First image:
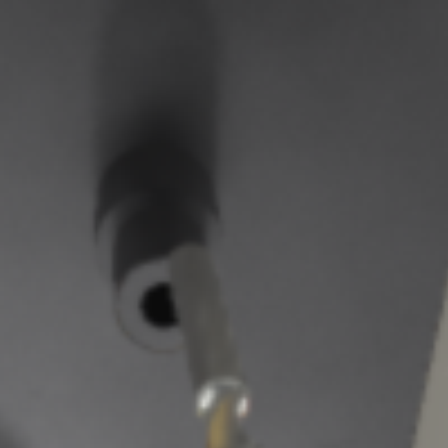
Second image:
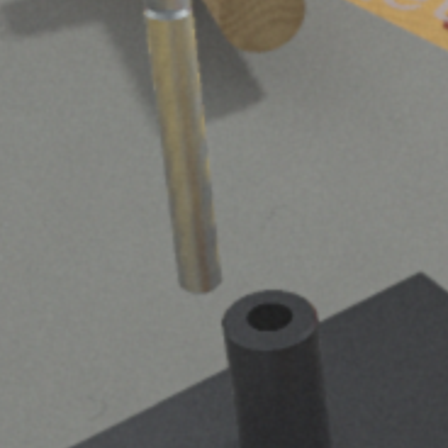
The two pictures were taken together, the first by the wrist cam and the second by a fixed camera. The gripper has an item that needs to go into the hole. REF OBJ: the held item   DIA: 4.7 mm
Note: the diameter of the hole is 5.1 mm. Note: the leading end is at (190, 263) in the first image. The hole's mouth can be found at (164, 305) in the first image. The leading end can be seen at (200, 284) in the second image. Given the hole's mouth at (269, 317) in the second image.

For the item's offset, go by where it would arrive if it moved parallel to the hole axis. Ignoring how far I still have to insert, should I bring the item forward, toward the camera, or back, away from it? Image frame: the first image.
I should bring it back.
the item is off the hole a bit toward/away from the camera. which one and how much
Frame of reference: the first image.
toward, 7 mm
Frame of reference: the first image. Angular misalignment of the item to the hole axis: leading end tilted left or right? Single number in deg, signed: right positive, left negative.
-2.5
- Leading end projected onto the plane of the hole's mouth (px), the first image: (187, 241)
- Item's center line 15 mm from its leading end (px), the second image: (186, 160)
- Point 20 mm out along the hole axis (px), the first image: (170, 373)
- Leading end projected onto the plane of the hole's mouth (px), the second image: (209, 338)
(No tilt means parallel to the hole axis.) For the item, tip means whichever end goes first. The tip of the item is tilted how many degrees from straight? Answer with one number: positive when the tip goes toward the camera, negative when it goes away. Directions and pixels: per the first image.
+4.6°
